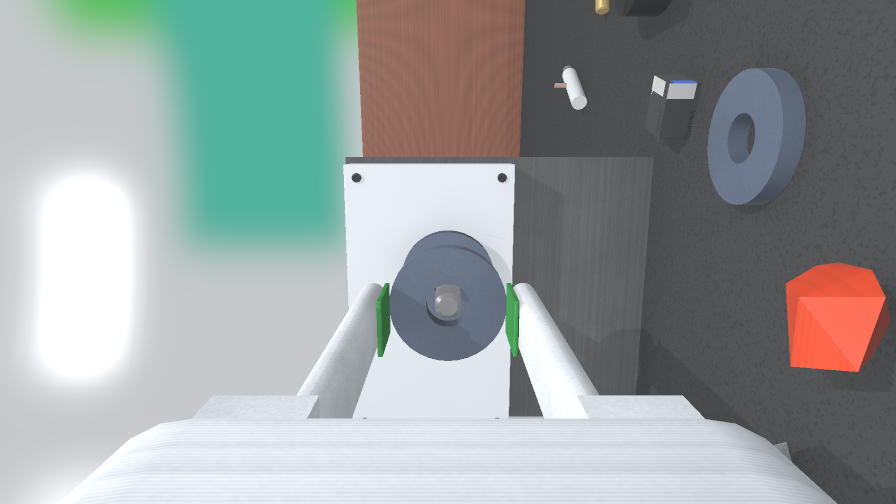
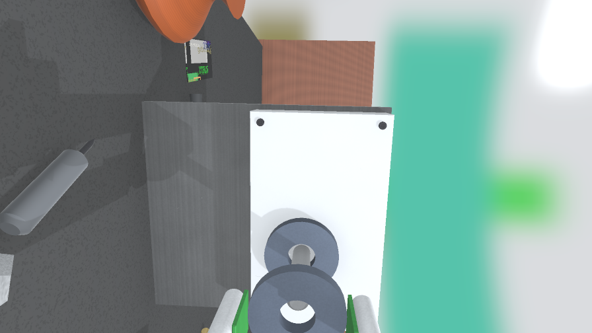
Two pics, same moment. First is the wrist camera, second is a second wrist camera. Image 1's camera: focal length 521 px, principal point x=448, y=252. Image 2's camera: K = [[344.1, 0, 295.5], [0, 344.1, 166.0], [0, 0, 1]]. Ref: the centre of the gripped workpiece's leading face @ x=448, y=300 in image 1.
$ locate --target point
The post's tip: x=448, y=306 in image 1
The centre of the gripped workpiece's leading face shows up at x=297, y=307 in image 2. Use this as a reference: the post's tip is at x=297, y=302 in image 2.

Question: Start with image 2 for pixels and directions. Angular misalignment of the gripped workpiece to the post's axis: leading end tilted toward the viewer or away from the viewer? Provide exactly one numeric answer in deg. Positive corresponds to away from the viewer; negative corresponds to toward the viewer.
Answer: 0
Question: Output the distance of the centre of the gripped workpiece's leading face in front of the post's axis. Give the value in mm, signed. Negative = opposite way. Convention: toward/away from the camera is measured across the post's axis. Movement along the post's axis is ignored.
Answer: -2.3
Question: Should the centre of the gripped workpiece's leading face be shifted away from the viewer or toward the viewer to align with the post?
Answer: Toward
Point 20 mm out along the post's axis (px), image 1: x=448, y=325
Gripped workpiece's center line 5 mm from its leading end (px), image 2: x=297, y=315
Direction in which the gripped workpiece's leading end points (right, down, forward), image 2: [0.05, -0.21, 0.98]
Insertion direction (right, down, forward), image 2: [0.05, -0.21, 0.98]
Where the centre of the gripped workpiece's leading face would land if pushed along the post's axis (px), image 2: x=297, y=307
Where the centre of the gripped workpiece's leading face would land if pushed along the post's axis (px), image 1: x=448, y=300
